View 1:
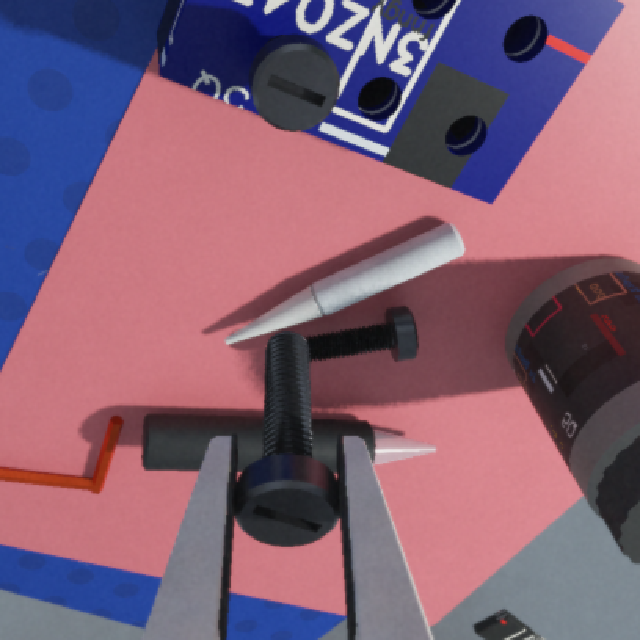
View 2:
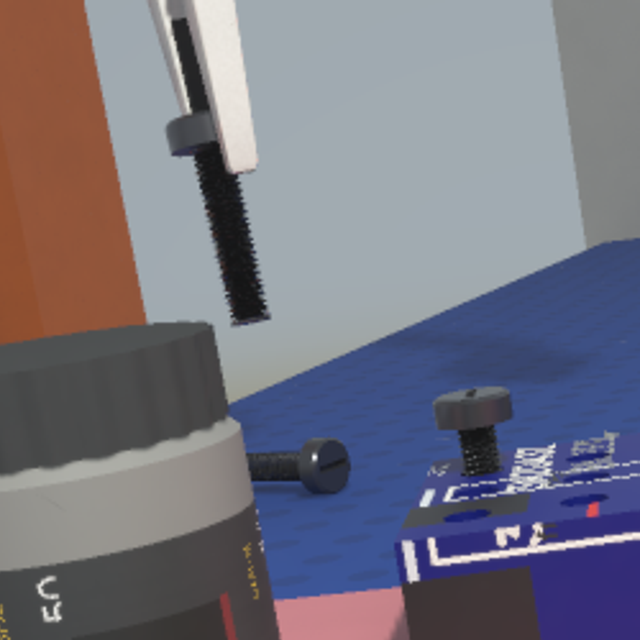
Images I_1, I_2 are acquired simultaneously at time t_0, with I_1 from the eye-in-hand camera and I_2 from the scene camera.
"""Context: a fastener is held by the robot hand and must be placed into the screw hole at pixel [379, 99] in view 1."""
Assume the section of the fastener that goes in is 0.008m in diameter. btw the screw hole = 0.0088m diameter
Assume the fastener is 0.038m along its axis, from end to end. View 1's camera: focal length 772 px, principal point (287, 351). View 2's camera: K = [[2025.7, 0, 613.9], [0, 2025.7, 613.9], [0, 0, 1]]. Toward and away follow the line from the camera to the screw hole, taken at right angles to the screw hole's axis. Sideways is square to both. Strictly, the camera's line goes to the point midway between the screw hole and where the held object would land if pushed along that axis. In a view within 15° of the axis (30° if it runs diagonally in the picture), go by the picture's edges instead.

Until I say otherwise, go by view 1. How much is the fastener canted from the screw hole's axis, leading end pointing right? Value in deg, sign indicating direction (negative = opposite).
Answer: 8
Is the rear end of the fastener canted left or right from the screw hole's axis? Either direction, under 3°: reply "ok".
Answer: left
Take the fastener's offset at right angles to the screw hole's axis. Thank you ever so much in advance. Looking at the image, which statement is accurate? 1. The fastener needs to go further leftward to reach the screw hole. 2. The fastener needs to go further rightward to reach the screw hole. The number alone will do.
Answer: 2
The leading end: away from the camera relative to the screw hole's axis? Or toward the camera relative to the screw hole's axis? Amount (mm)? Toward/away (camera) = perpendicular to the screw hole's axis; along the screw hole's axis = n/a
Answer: 19.9 mm away
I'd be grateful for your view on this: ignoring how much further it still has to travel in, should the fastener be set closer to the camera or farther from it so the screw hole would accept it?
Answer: closer
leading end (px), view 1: (287, 346)
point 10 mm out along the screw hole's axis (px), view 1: (392, 120)
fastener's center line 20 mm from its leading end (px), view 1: (287, 426)
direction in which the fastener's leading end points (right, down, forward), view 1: [0.00, -0.65, 0.76]
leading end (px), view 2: (251, 322)
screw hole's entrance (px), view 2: (475, 492)
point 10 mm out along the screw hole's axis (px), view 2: (467, 439)
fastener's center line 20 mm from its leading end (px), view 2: (227, 215)
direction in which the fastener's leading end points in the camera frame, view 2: [0.20, 0.97, 0.12]
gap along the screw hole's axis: 35.9 mm
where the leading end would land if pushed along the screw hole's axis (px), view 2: (285, 509)
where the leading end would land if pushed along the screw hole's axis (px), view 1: (262, 241)
